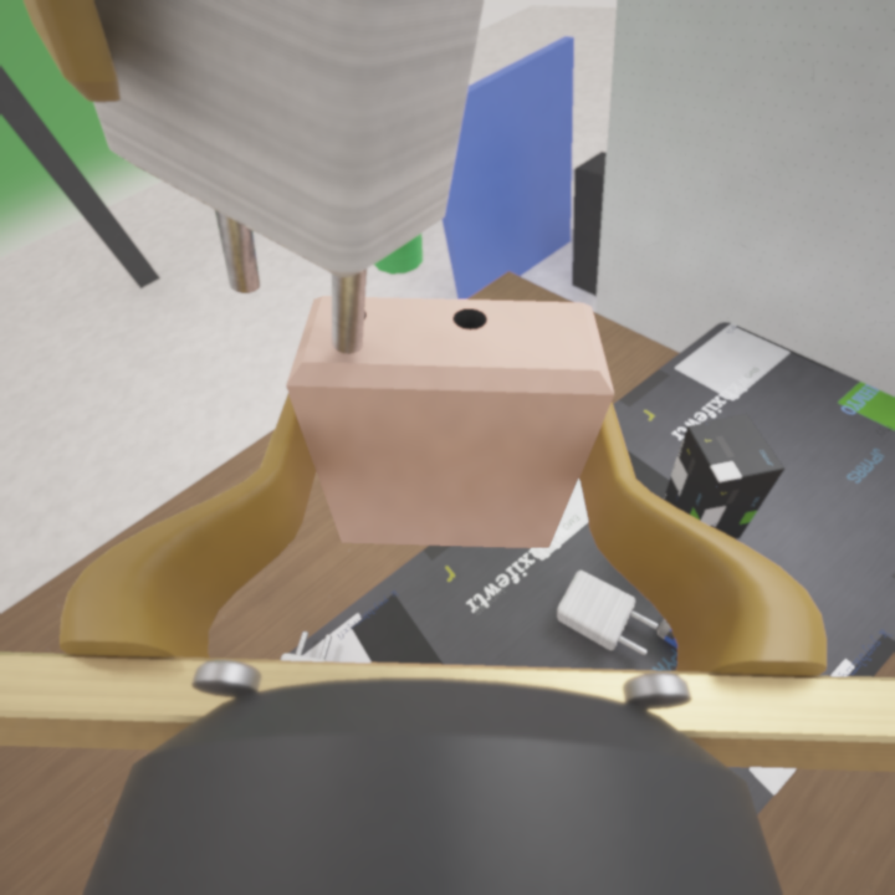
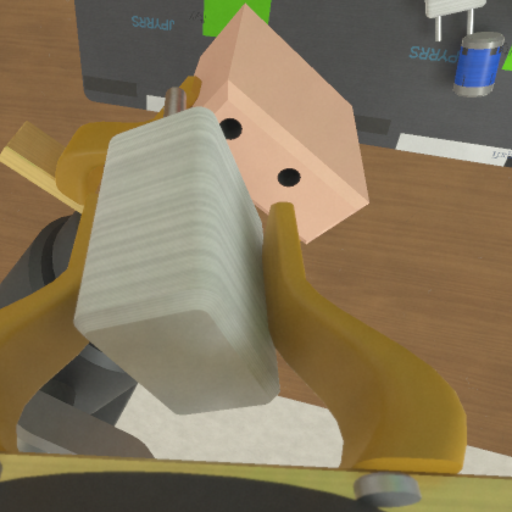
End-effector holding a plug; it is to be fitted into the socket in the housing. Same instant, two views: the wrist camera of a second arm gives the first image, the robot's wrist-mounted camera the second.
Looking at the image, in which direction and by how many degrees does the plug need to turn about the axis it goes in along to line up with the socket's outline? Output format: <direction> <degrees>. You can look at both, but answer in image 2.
counterclockwise 30
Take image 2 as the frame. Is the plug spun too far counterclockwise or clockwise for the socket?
Clockwise
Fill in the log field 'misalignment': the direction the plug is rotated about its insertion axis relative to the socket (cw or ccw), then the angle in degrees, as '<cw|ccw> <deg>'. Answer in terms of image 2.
cw 30
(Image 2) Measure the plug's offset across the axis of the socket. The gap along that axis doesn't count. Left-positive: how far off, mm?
16 mm
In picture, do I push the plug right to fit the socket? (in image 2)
Yes
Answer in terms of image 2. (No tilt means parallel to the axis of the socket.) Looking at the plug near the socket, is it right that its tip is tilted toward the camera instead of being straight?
Yes
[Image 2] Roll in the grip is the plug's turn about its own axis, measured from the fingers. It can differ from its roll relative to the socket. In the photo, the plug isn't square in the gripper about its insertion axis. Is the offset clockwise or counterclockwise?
Counterclockwise
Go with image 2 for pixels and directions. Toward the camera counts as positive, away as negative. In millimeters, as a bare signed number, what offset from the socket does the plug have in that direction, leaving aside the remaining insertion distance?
5
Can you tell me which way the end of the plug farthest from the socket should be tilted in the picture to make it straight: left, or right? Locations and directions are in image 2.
Left
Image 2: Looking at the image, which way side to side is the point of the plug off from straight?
Left
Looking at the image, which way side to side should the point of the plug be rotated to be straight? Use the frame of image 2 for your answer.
Right
